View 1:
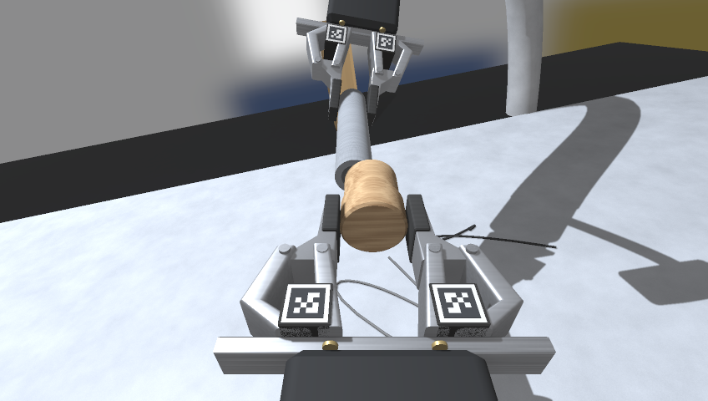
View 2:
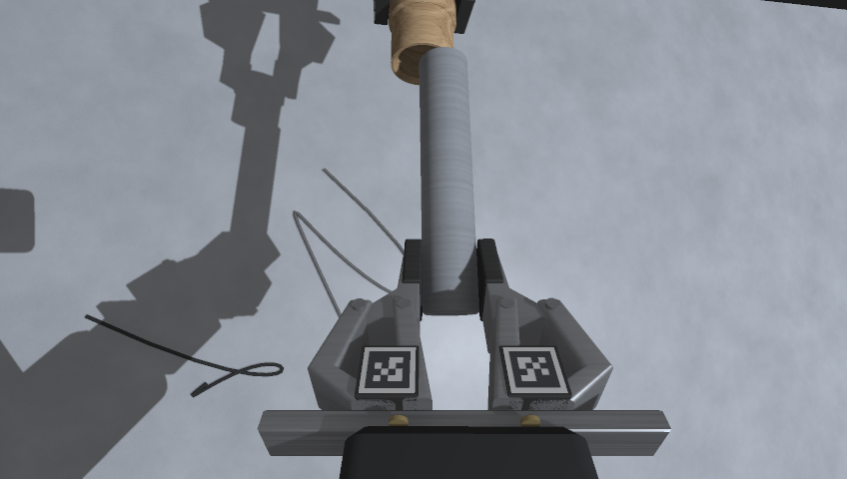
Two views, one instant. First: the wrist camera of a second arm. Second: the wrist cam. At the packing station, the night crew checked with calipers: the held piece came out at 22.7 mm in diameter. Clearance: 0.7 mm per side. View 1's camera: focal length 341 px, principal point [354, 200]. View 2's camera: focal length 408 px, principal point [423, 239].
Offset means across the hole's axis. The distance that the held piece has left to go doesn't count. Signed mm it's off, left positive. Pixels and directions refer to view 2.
-9.8 mm

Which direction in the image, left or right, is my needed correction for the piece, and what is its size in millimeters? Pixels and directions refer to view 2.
Left, 9.8 mm

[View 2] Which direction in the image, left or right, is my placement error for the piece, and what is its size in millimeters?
Right, 9.8 mm

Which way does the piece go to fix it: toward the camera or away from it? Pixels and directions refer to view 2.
Away from the camera, 1.5 mm.

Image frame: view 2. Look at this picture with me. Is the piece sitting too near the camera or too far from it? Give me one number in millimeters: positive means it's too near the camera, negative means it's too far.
+1.5 mm

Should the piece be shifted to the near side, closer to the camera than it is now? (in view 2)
No
